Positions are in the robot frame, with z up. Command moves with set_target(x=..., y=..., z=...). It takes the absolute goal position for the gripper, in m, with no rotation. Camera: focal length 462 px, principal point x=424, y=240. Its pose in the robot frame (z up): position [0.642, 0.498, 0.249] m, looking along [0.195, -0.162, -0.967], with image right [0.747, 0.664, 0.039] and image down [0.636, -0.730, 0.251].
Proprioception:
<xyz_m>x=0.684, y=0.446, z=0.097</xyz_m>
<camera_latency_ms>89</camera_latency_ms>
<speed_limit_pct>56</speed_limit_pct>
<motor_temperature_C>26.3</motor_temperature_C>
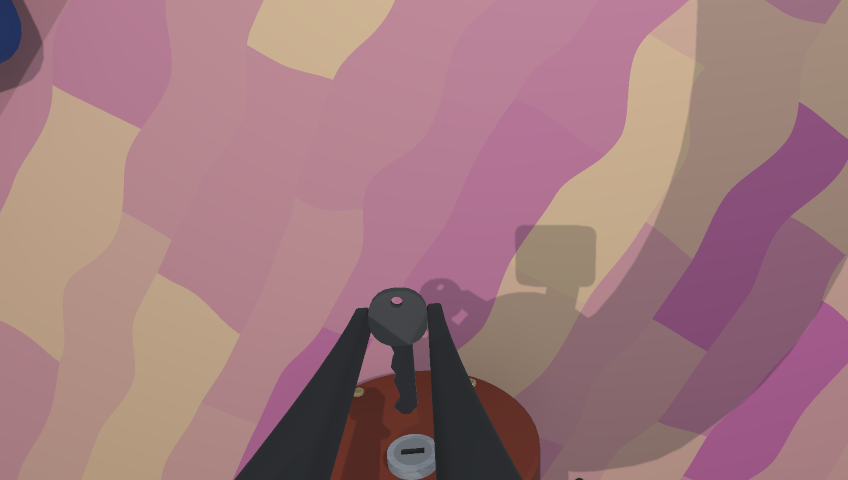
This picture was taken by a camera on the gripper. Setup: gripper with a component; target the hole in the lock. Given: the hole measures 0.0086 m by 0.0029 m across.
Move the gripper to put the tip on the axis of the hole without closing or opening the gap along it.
set_target(x=0.685, y=0.447, z=0.096)
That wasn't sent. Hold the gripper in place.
set_target(x=0.684, y=0.446, z=0.097)
